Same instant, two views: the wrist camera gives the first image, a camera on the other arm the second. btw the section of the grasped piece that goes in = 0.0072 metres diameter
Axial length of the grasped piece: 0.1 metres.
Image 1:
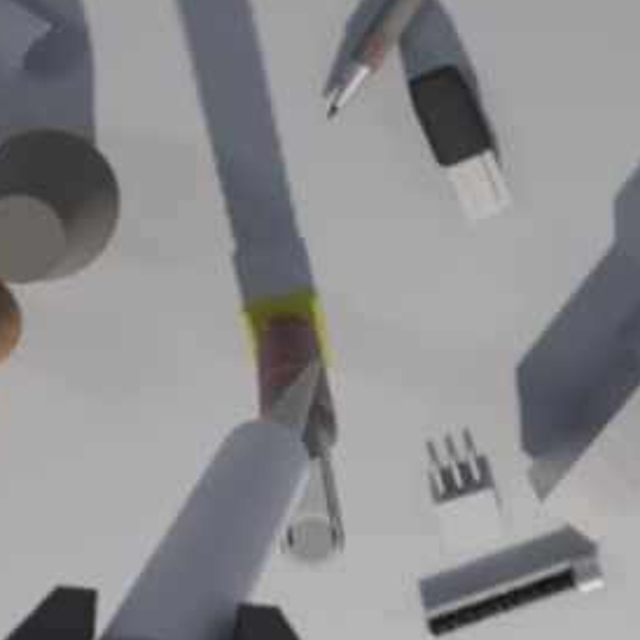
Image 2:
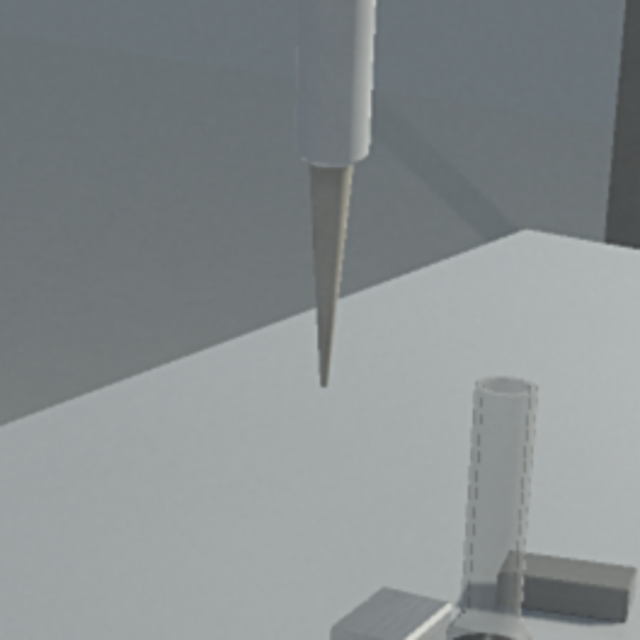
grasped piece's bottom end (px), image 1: (316, 363)
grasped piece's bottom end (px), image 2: (324, 385)
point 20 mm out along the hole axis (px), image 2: (514, 272)

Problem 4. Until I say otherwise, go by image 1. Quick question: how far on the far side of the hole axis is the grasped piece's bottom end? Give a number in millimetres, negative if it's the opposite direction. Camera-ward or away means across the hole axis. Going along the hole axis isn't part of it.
-31.5
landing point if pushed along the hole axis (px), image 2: (324, 387)
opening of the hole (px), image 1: (312, 540)
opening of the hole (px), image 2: (506, 385)
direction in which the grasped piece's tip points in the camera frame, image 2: [-0.04, 0.80, 0.59]
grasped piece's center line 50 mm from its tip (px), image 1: (253, 483)

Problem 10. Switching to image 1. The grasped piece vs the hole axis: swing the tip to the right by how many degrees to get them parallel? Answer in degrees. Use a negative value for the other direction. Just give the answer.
-12

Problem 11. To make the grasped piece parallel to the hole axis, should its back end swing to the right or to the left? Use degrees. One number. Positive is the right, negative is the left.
12
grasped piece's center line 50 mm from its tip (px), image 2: (332, 107)
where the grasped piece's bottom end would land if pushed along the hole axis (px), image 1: (316, 362)

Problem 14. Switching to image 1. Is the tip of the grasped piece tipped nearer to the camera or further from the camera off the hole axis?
further

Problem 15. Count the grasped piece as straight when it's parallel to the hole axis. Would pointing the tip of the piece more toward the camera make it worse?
No
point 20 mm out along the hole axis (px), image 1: (319, 599)
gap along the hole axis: 0.3 mm
